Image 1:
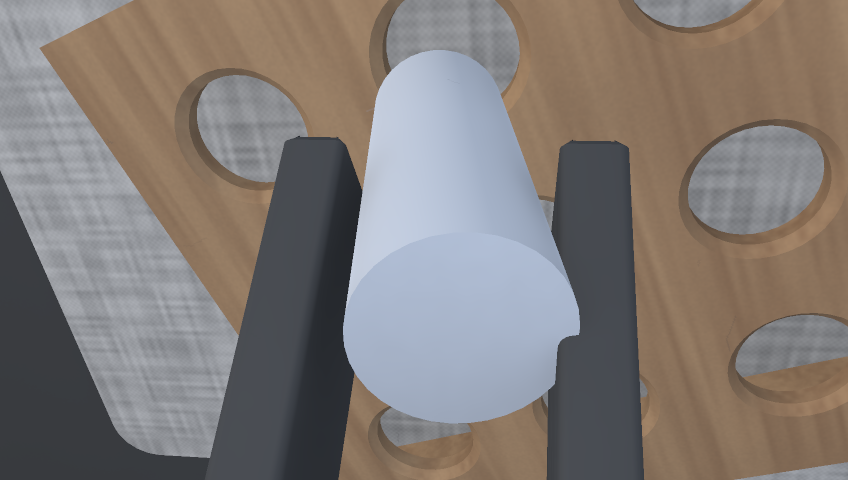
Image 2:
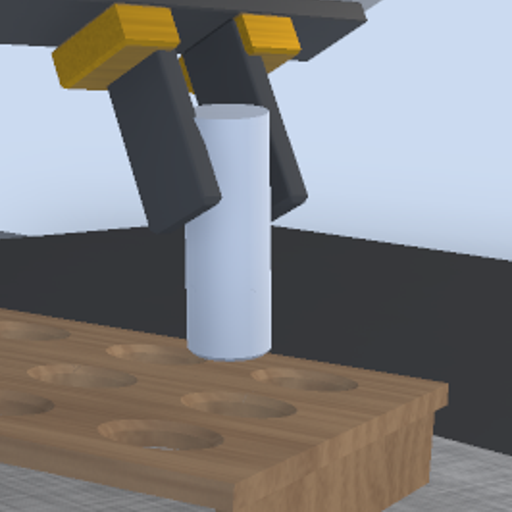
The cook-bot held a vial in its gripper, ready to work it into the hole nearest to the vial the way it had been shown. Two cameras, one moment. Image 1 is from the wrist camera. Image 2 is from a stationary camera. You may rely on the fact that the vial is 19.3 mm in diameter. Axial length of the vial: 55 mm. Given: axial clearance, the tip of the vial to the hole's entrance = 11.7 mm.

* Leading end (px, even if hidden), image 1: [438, 112]
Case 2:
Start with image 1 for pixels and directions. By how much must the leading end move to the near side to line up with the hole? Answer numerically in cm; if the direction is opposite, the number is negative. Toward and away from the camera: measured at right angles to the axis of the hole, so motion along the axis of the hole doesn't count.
0.44
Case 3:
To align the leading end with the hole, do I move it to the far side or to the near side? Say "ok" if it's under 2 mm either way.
Near side
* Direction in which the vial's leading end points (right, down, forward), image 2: [0.03, 0.99, 0.16]
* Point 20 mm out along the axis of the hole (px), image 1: [432, 102]
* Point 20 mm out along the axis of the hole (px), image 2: [245, 317]
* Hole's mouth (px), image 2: [238, 404]
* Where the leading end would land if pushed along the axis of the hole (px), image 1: [447, 86]
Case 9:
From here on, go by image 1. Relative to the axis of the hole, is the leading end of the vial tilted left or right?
Left
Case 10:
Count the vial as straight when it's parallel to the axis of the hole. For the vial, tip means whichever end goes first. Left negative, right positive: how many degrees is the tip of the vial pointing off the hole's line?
-8°
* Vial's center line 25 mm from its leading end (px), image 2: [227, 243]
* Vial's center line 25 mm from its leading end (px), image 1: [445, 180]
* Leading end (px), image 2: [229, 349]
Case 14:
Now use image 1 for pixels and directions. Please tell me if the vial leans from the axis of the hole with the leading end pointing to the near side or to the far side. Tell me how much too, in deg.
5° to the far side
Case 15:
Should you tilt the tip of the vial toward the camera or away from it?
toward
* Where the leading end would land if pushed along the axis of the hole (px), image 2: [225, 400]
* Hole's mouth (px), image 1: [448, 58]
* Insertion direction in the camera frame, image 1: [0.14, -0.52, 0.84]
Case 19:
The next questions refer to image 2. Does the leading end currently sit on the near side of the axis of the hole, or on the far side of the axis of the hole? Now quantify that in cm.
0.35 cm to the far side
